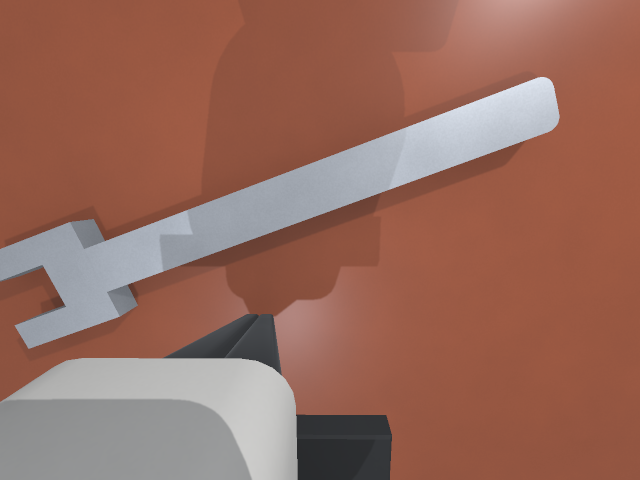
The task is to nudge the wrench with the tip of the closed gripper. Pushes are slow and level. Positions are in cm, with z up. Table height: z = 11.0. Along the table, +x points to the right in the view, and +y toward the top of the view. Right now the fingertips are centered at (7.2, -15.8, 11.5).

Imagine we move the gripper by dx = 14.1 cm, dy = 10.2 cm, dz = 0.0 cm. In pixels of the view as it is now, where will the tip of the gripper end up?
(612, 76)

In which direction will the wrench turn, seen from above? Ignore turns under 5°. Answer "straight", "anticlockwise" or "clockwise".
straight
